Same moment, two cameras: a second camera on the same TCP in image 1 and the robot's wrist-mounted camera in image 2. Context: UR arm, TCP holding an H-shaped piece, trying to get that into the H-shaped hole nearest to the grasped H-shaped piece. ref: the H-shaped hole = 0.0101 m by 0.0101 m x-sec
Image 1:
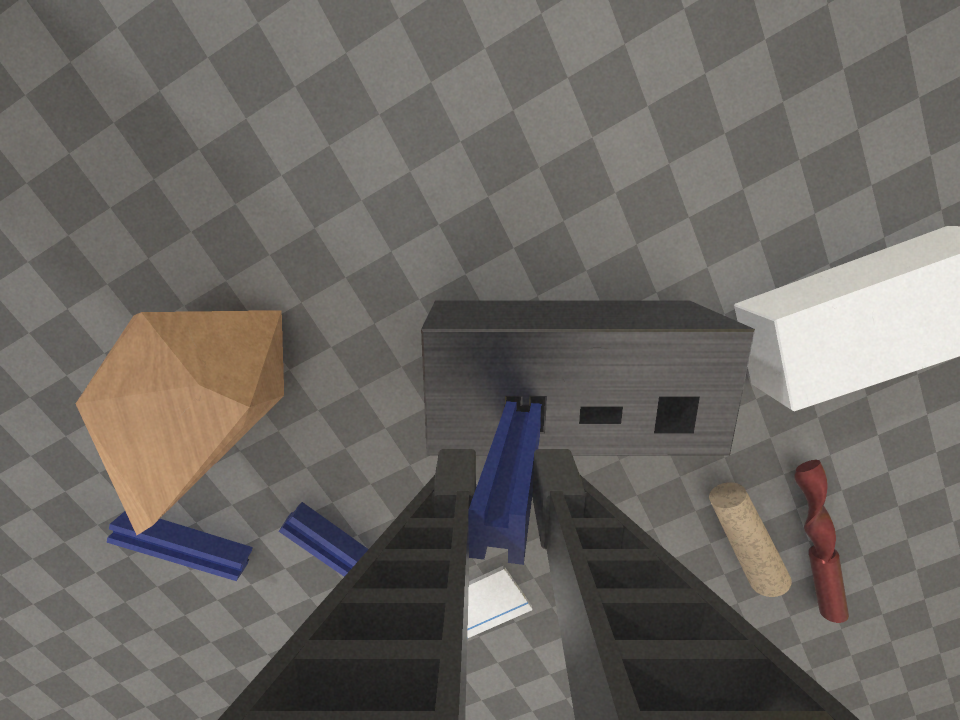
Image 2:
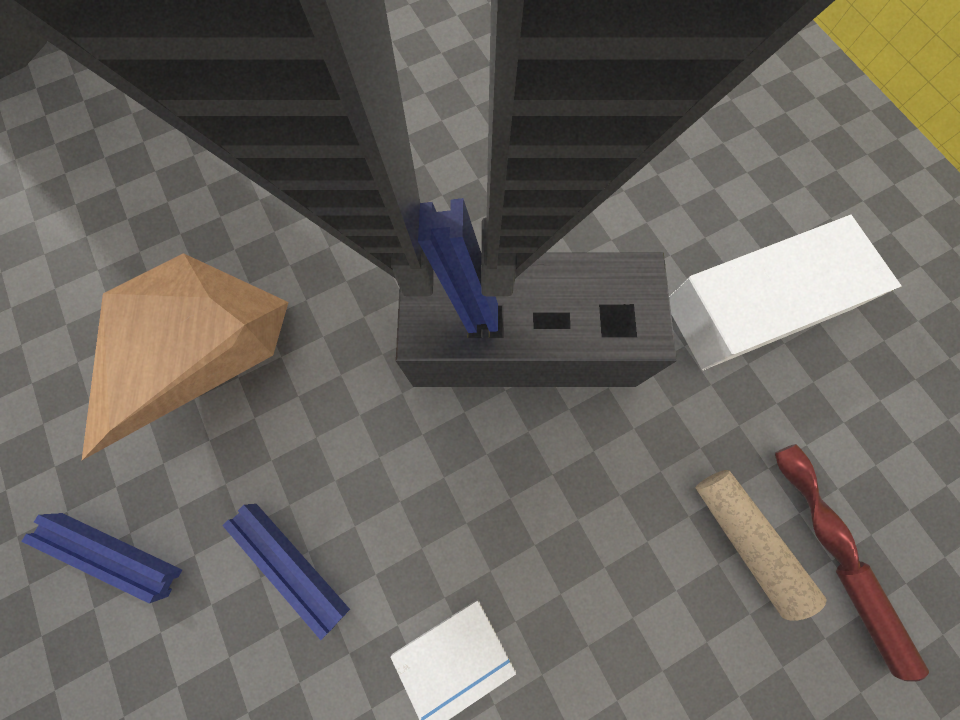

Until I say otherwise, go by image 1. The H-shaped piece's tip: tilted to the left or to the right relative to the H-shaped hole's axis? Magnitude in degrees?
right, 9.4 degrees

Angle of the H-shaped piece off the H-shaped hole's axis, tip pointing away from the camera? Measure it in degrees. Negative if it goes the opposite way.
5.3

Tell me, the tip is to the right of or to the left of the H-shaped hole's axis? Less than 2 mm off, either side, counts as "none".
none

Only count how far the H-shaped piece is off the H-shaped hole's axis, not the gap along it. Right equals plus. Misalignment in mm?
-0.7 mm
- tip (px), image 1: (523, 418)
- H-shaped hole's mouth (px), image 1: (525, 415)
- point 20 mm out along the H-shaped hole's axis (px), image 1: (533, 454)
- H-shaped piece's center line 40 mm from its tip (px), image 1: (503, 507)
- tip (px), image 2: (483, 318)
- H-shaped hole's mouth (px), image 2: (485, 320)
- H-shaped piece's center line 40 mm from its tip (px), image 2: (450, 242)
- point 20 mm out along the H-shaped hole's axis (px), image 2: (486, 293)
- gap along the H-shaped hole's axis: 0.21 cm
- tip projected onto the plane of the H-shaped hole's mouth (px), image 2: (483, 320)
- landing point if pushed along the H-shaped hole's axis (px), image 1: (522, 415)
